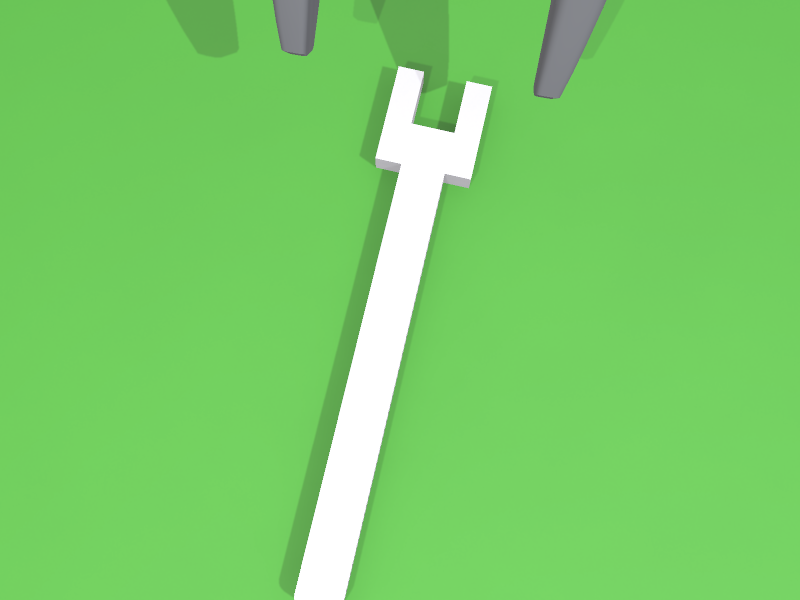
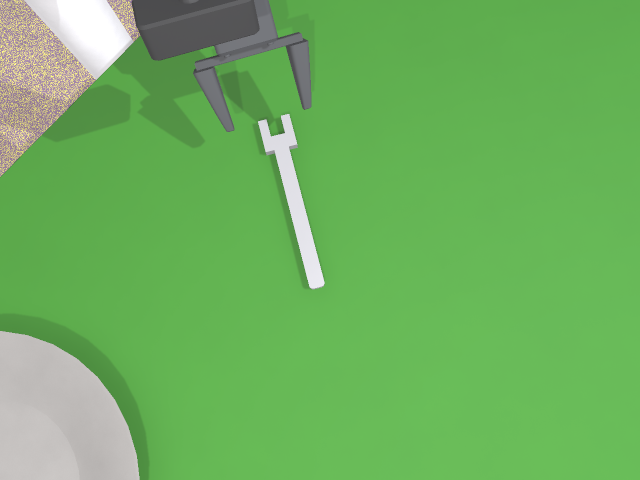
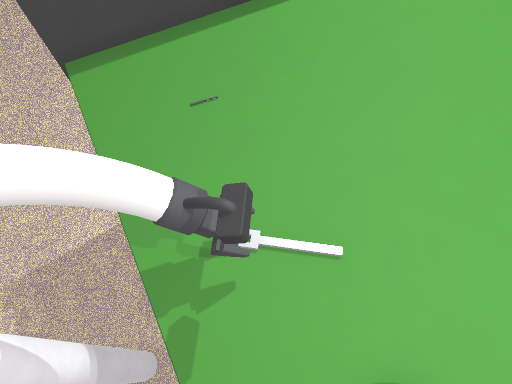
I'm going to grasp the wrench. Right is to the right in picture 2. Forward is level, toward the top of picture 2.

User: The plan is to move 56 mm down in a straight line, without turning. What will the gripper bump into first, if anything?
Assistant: The table
